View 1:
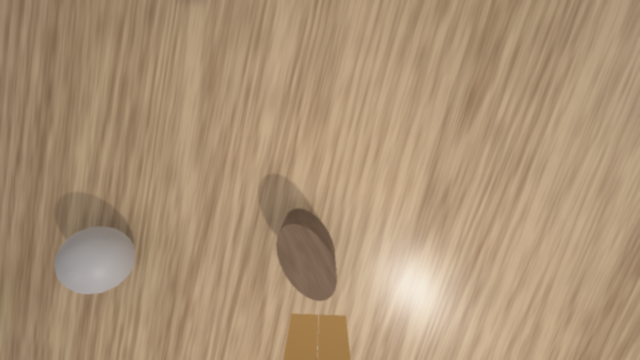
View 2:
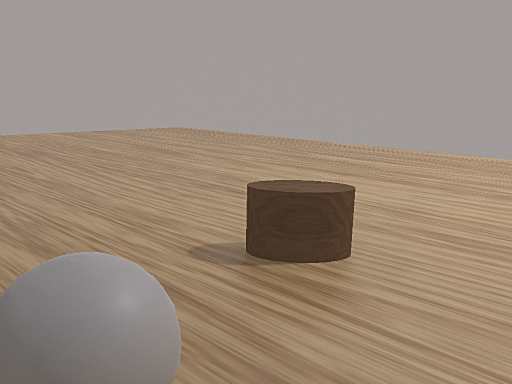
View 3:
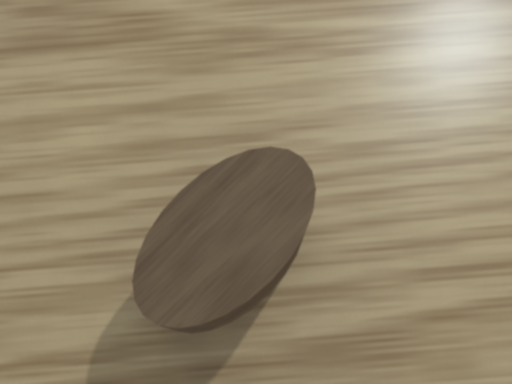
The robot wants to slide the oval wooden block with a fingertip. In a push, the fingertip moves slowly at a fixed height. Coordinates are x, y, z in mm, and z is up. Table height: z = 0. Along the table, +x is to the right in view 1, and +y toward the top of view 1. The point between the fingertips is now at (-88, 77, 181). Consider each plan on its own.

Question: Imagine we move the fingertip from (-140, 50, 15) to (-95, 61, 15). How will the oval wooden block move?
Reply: It slides, and turns clockwise by about 45° (seen from above).

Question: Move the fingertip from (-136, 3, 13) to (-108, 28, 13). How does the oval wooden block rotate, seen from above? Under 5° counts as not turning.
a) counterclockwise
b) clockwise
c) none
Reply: c

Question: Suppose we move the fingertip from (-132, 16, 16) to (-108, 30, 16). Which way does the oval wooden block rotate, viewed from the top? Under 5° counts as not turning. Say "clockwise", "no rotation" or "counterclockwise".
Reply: no rotation

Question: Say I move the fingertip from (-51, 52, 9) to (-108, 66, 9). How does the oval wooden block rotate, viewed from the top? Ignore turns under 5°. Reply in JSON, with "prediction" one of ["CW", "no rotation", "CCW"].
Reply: {"prediction": "CCW"}

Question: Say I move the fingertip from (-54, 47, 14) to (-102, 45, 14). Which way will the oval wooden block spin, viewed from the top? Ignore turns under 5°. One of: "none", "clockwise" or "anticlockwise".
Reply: anticlockwise

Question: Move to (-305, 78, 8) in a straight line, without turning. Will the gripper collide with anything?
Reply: No
